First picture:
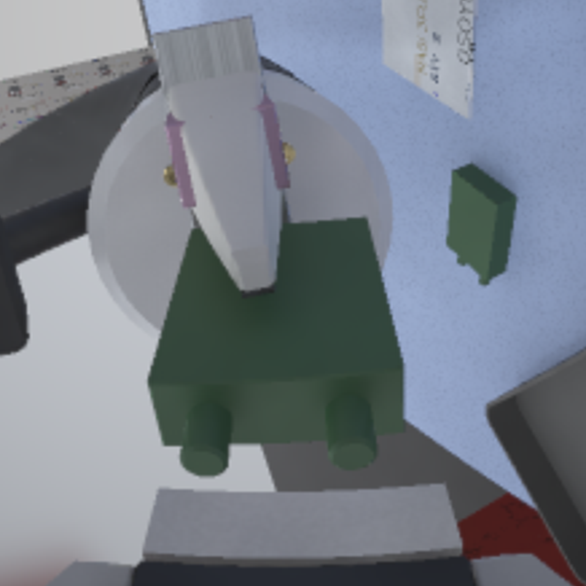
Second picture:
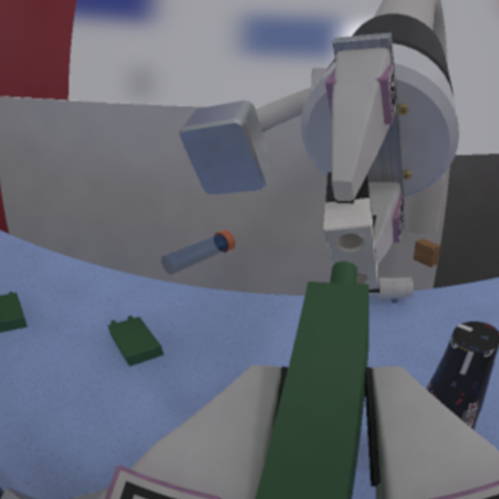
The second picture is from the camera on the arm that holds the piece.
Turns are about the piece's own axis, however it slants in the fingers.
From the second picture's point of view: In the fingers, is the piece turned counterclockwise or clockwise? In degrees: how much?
6 degrees counterclockwise

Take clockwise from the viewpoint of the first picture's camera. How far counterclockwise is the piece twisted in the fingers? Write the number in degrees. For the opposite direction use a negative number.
-6

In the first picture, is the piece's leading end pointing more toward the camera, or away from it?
toward

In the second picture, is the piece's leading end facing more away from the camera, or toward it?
away
